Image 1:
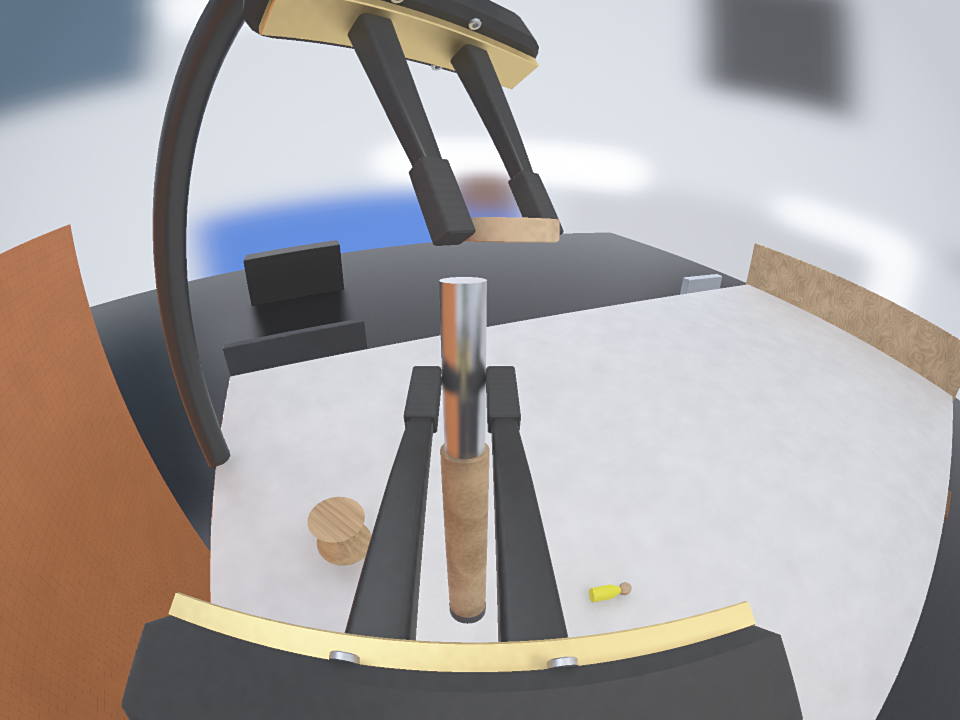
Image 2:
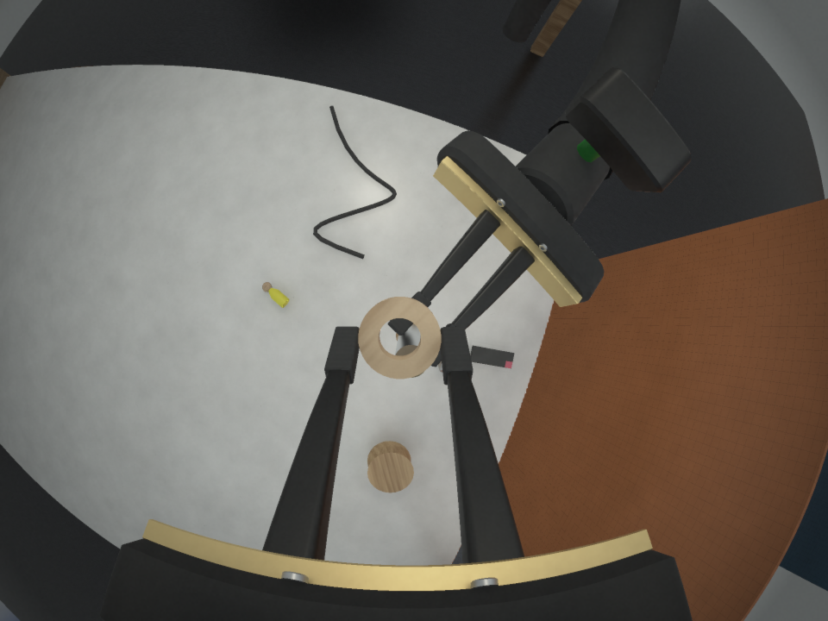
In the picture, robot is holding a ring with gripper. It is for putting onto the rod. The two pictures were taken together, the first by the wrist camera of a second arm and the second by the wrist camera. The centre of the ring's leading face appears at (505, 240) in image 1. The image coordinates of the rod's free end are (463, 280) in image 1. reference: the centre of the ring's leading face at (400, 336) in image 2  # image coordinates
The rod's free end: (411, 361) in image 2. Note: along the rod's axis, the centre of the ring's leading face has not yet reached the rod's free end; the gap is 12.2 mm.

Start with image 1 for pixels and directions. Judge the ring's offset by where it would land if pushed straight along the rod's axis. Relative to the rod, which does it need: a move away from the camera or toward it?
away
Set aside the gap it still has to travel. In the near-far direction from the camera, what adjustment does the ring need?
Move it farther from the camera.
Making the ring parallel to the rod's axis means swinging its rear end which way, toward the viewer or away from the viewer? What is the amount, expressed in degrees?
0°
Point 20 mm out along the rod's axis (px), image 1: (462, 212)
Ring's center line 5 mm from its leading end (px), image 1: (505, 222)
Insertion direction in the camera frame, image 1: [0.00, 0.95, 0.32]
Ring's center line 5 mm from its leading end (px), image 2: (399, 338)
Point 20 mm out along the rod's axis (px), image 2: (411, 375)
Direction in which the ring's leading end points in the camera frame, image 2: [0.00, -0.10, 0.99]
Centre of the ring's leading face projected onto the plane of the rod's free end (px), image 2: (400, 330)
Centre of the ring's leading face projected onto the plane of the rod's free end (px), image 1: (505, 283)
